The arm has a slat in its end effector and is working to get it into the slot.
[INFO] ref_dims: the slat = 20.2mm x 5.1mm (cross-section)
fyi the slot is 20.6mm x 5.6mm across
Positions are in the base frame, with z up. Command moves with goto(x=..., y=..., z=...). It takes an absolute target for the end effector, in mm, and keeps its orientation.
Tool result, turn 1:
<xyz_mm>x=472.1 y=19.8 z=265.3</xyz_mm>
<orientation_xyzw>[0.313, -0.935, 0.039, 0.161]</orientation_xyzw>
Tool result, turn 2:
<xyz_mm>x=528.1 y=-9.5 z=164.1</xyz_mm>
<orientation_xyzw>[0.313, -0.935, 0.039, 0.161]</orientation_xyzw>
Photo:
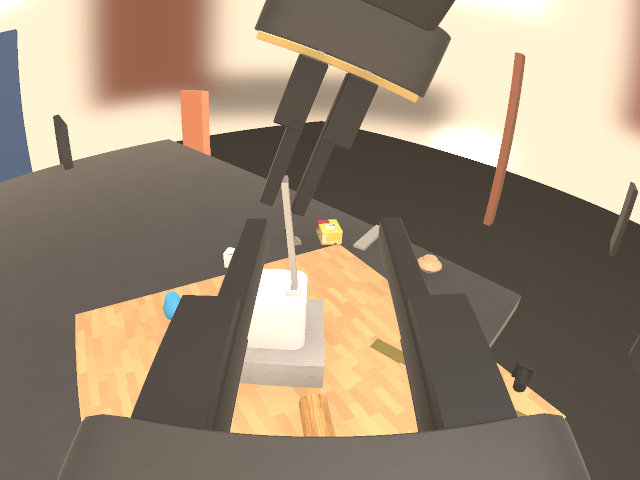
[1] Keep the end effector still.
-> goto(x=528.1, y=-9.5, z=164.1)

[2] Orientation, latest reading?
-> [0.313, -0.935, 0.039, 0.161]
